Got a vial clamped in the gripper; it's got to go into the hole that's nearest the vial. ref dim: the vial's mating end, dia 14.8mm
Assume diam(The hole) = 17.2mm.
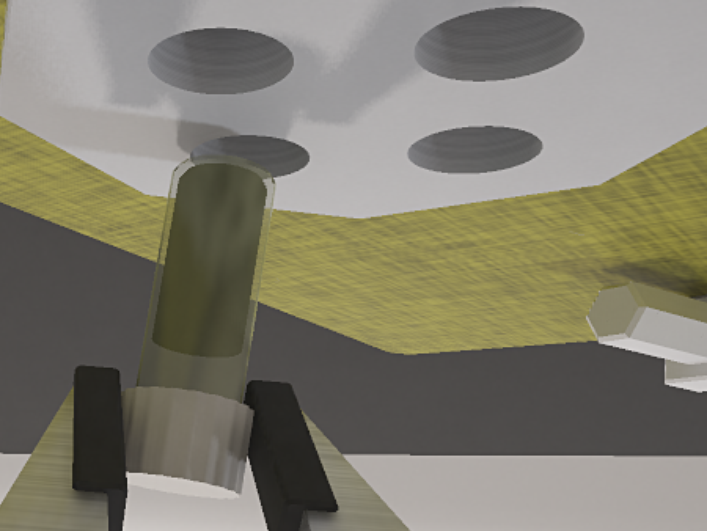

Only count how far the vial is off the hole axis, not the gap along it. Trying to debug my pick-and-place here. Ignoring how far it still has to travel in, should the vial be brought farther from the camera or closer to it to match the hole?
Farther
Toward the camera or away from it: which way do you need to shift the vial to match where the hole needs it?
Away
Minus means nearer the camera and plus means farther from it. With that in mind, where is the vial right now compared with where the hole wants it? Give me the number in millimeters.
-4 mm
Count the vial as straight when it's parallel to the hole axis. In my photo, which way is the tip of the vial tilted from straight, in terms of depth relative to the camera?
Away from the camera
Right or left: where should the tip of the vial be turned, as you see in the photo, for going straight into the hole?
left
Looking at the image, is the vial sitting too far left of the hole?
Yes
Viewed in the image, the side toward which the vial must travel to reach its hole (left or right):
Right
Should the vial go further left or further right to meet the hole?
right
